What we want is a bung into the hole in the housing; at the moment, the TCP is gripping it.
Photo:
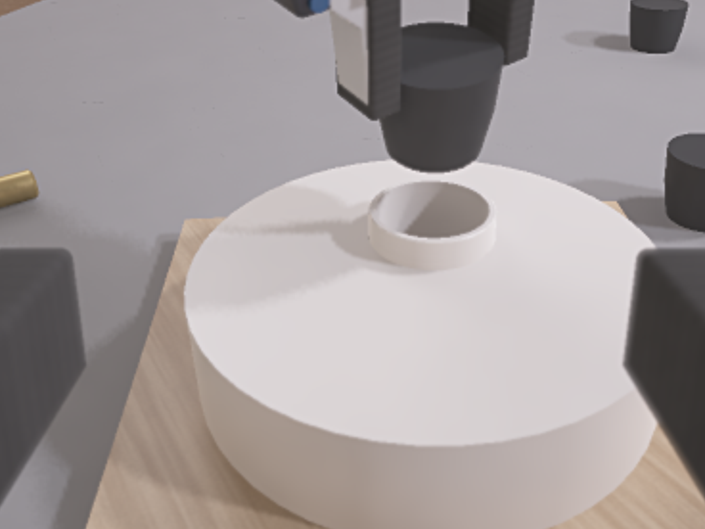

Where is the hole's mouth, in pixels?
(432, 207)
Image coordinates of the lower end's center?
(433, 143)
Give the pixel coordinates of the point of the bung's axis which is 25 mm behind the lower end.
(436, 62)
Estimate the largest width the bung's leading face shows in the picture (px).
96 px
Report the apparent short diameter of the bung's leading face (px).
57 px
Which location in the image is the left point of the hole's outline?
(375, 206)
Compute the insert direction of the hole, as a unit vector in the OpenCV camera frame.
[0.03, 0.88, 0.48]
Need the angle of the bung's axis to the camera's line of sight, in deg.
53.8 degrees
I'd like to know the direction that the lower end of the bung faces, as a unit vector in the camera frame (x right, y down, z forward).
[0.03, 0.77, 0.64]
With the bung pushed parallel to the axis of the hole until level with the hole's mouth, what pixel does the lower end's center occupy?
(432, 203)
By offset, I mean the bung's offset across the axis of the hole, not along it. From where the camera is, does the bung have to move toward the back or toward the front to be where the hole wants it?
front
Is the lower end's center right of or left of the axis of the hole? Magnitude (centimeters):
0.00 cm
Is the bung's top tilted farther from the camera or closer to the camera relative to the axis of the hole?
closer
